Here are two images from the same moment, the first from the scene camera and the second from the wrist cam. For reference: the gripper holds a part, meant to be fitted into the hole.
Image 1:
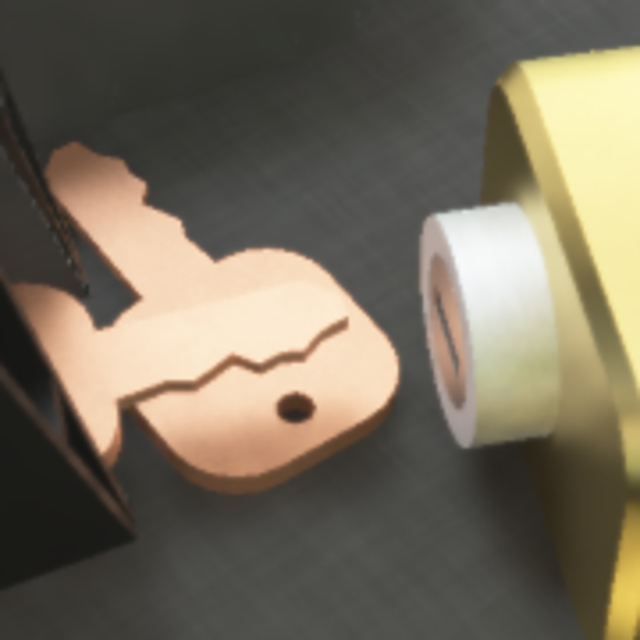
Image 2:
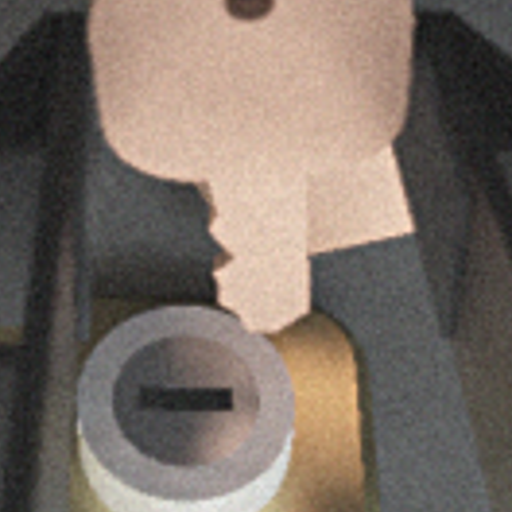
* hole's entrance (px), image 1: (447, 331)
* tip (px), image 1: (345, 311)
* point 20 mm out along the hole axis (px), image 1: (234, 364)
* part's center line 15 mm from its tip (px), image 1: (191, 350)
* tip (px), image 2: (261, 324)
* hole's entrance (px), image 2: (185, 399)
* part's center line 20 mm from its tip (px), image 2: (256, 189)
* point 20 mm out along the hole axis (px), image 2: (188, 287)
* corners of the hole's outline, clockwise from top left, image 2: (138, 386), (233, 388), (233, 412), (137, 409)
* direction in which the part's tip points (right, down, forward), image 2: [0.07, 0.72, 0.69]
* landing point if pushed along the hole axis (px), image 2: (257, 367)
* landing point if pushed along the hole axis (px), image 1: (428, 299)

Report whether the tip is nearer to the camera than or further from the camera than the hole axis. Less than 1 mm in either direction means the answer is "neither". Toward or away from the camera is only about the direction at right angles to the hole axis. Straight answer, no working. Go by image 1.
further

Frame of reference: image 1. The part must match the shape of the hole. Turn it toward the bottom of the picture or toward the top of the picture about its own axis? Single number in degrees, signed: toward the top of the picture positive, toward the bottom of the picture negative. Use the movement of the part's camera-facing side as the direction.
-2

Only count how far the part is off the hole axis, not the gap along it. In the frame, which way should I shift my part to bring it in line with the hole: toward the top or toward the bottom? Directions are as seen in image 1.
bottom

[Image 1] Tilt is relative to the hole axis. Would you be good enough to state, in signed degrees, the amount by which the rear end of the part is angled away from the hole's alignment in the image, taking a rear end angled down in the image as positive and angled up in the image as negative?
+6°

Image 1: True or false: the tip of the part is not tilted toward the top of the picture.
False

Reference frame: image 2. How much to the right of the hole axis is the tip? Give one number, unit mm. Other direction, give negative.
7.0

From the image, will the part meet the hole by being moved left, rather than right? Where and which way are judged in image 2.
Yes
